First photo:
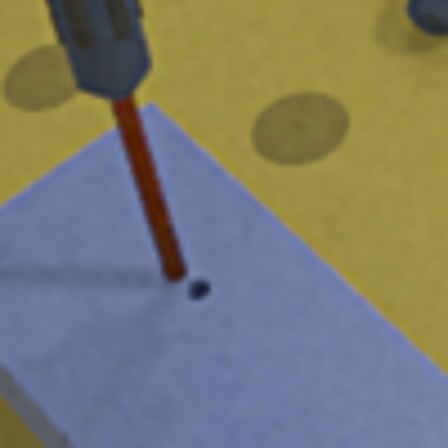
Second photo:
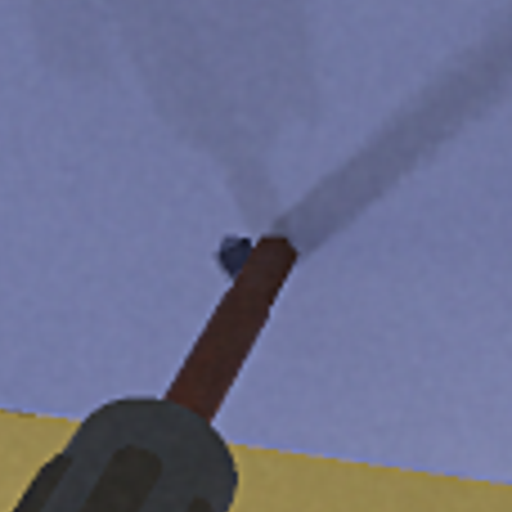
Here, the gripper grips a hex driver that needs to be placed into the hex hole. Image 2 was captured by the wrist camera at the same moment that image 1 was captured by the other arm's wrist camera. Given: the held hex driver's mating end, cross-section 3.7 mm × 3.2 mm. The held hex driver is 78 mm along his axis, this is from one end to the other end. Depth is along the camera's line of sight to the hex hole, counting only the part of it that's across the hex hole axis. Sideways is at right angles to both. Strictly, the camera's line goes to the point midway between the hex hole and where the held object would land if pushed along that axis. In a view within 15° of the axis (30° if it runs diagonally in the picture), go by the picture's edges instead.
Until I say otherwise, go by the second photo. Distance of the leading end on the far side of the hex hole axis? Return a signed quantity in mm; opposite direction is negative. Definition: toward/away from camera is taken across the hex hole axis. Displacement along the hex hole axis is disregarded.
-3.8

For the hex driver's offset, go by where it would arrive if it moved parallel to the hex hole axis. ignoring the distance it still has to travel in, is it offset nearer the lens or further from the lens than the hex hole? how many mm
nearer the lens, 3.8 mm

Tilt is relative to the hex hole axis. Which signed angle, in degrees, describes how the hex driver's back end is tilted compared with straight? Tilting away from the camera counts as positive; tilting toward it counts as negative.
-9°

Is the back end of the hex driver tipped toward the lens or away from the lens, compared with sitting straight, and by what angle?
Toward the lens, 9°

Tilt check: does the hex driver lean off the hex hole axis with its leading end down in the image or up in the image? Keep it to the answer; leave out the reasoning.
up

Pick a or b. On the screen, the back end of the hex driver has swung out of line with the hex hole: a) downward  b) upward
a
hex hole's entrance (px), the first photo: [197, 289]
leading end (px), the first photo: [176, 276]
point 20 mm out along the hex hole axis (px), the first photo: [166, 201]
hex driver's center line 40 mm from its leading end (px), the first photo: [105, 42]
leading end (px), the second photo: [276, 253]
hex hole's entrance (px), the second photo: [237, 258]
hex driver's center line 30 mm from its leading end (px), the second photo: [174, 433]
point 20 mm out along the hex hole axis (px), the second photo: [98, 332]
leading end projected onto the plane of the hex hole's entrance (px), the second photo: [279, 251]
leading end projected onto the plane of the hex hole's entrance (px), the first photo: [177, 278]

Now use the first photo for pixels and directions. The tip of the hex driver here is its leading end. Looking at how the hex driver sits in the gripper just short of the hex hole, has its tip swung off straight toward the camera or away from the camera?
Its tip has swung 16° toward the camera.

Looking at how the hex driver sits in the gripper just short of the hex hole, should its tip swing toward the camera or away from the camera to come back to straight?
Its tip should swing 16° away from the camera.
